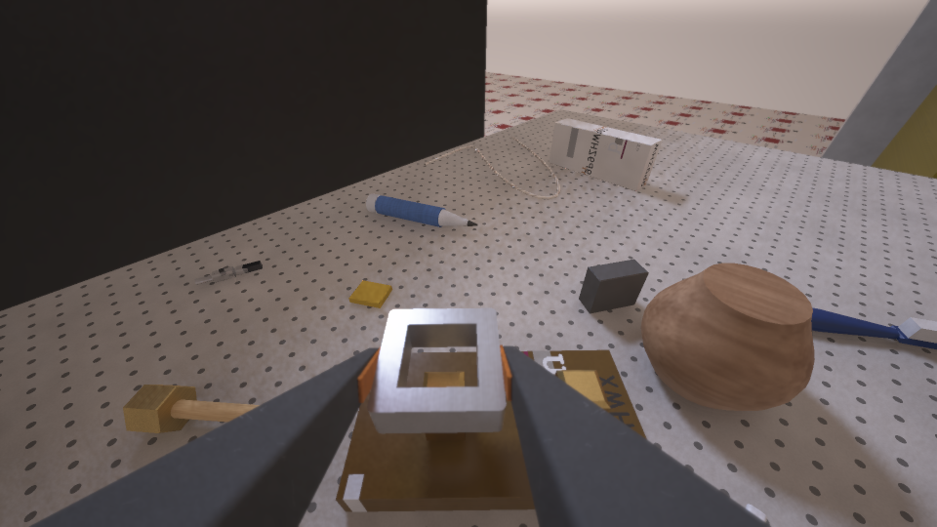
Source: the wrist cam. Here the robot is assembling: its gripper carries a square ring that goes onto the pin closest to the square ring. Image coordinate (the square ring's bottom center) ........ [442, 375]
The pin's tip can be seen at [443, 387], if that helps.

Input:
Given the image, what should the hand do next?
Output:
It's lined up and straight, so guide it straight on.
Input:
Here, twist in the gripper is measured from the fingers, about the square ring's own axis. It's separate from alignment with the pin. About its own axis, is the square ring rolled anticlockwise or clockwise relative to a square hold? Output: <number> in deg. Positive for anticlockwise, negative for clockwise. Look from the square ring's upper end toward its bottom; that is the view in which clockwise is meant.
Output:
0
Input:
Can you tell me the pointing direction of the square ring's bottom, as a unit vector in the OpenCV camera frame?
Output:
[0.01, 0.77, 0.64]
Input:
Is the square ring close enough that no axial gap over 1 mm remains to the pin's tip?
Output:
No
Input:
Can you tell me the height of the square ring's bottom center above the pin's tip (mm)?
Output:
4
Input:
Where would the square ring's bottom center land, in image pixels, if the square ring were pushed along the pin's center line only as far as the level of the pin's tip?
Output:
[443, 381]
